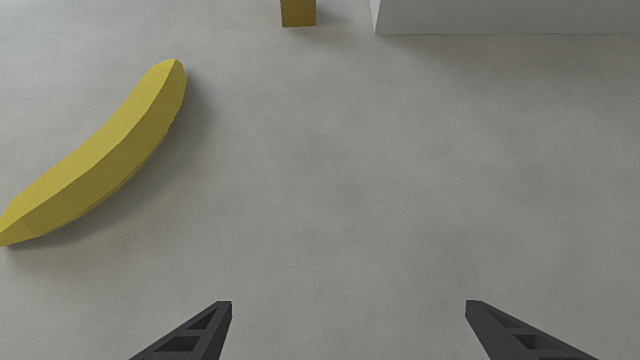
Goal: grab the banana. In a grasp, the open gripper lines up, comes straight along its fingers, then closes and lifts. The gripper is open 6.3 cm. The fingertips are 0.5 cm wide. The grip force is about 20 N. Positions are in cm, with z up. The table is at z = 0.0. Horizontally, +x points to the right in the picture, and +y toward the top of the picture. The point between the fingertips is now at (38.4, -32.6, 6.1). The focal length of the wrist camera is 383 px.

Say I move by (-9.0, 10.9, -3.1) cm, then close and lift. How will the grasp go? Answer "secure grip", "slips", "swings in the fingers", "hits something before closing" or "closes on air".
closes on air

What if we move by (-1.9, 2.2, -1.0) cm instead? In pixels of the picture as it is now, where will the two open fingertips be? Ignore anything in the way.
(186, 243) and (384, 243)

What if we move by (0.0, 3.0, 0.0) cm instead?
(242, 206) and (447, 206)
